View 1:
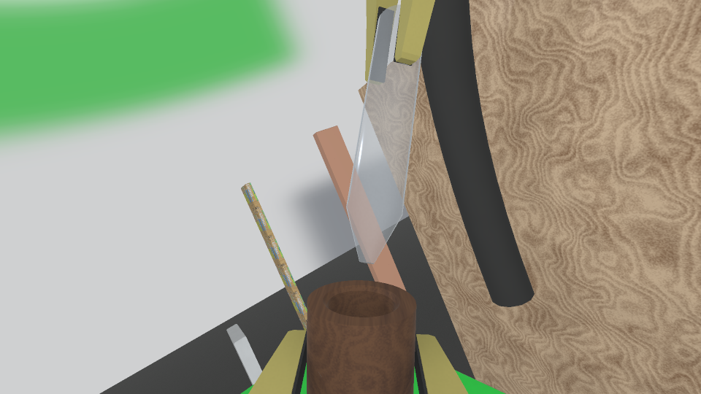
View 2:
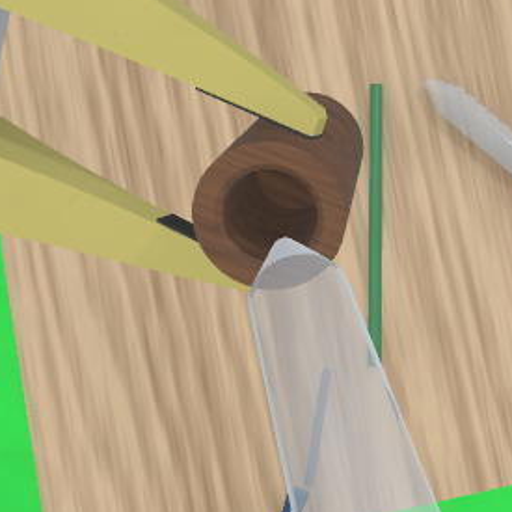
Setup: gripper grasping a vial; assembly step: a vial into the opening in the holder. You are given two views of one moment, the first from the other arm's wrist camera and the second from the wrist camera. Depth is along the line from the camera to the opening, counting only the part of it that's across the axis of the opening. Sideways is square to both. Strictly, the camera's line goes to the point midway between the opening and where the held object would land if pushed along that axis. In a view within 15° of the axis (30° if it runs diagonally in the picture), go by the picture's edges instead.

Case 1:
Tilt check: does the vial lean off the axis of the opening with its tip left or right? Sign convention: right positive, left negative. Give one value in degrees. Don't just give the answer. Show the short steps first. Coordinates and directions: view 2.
Tip at (284, 247)
50 mm back along its center line: (337, 422)
If it were straight, that would be at (234, 359)
The difference has a component of 123.7 px right
At about 6.67 px/mm, that's 123.7 / 6.67 = 18.5 mm
Its back end leans asin(18.5 / 50) = 22° that way, so its tip points left
Answer: -22
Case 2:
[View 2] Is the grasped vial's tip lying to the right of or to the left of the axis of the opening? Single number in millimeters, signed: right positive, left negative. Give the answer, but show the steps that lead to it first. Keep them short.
Tip at (284, 247), opening at (268, 217)
Gap along the axis ≈ 9.9 mm
Pushed straight in, it lands at (291, 232)
Its miss has a component of 26.5 px right
Scale that way ≈ 4.66 px/mm
Offset = 26.5 / 4.66 = 5.7 mm
Answer: 5.7
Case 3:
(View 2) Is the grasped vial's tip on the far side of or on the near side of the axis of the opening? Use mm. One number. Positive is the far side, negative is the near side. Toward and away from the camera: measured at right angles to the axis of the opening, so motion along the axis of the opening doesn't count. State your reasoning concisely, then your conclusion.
View 2: tip at (284, 247), opening at (268, 217)
View 1: tip at (366, 262), opening at (361, 299)
Let g be the gap along the axis, d the offset away from view 2's camera, and s the offset to the right in view 2
s ≈ 5.7 mm
In view 2 it looks 3.7 mm out along the axis: 0.33 g + 0.94 d - 0.05 s = 3.7
In view 1 it looks 11.3 mm out along the axis: 0.92 g - 0.05 d + 0.39 s = 11.3
Solving: g = 9.9 mm, d = 0.8 mm
Answer: 0.8
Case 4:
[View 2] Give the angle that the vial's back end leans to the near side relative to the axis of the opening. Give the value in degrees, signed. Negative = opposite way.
-5
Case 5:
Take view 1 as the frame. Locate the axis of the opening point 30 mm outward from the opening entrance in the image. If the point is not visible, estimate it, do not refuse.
(363, 202)
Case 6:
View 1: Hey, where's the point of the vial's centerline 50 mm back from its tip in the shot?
(386, 125)
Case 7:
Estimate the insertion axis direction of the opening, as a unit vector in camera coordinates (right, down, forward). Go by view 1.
[-0.01, 1.00, 0.09]
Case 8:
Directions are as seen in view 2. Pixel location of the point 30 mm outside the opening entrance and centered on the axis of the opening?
(241, 265)
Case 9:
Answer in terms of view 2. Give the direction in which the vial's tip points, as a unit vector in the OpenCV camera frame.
[-0.26, -0.51, 0.82]
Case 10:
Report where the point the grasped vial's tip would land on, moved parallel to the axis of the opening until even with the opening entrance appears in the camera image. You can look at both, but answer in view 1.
(366, 292)
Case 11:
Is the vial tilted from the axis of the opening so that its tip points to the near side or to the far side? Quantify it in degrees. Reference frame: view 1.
Near side, 21°
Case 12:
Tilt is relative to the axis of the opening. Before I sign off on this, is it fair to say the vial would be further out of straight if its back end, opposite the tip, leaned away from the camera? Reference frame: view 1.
Yes
